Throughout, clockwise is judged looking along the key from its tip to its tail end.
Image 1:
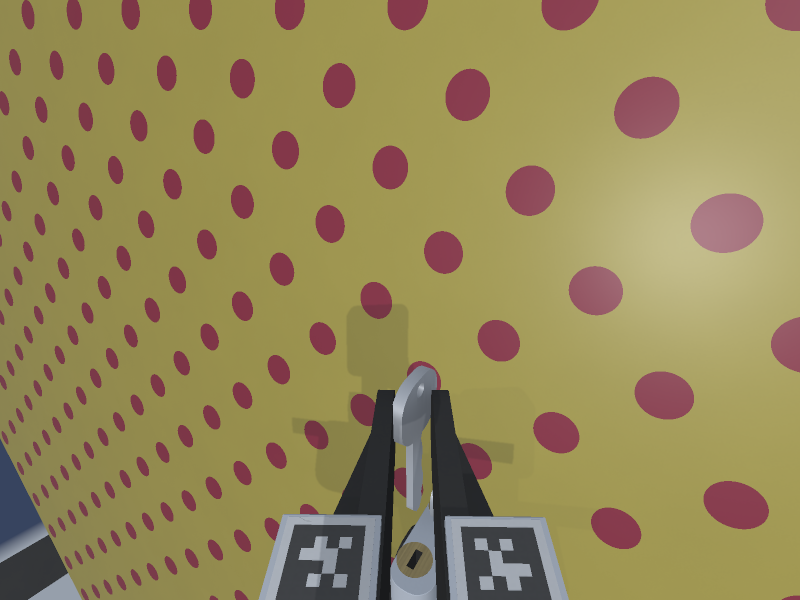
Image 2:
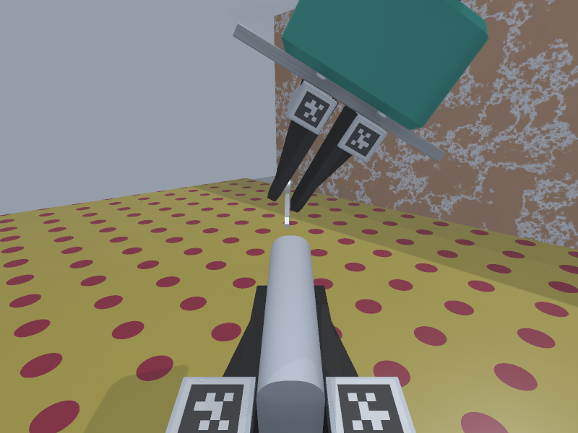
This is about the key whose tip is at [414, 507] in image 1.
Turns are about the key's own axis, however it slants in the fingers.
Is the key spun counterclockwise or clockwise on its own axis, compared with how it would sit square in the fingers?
counterclockwise
